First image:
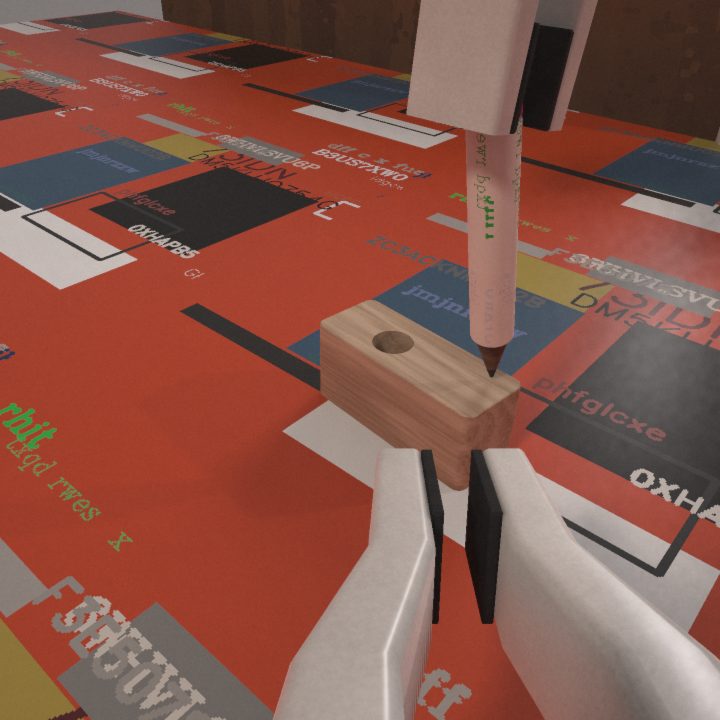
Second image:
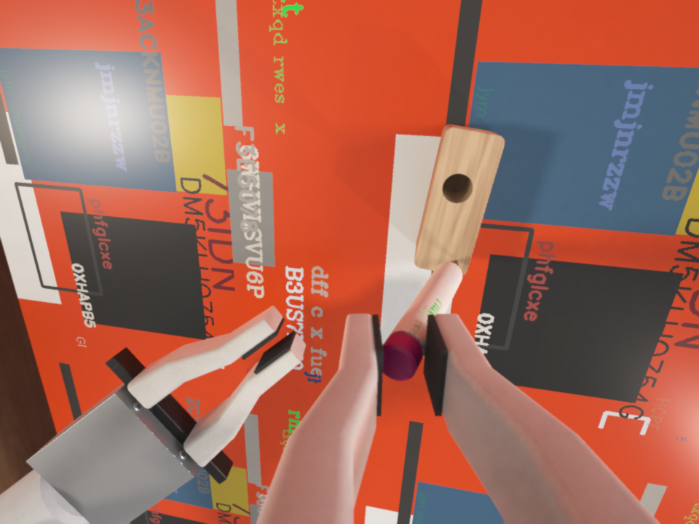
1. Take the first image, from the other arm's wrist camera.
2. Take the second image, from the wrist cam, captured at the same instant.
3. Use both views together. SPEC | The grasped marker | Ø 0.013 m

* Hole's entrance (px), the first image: [392, 342]
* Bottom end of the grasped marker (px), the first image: [491, 376]
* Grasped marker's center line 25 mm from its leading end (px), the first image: [492, 319]
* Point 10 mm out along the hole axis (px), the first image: [394, 317]
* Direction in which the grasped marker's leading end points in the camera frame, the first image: [0.13, 0.69, 0.71]
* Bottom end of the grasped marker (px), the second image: [456, 261]
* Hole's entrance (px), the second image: [457, 188]
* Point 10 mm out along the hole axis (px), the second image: [458, 192]
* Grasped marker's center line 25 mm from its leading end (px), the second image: [446, 278]
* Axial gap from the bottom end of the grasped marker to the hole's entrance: 1.5 mm
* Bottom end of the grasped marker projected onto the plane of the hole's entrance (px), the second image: [456, 260]
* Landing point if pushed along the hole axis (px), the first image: [490, 379]

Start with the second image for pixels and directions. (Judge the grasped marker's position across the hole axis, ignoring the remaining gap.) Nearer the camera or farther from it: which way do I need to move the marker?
Nearer the camera.

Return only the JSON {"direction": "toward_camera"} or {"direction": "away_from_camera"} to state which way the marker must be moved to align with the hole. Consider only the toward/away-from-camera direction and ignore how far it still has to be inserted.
{"direction": "toward_camera"}

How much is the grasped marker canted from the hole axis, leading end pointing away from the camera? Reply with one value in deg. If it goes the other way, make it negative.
4.2

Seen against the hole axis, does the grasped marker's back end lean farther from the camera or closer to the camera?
Closer

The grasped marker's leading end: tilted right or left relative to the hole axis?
Right

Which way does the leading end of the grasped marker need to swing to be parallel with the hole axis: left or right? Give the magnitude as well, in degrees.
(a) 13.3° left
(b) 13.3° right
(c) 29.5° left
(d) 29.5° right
a
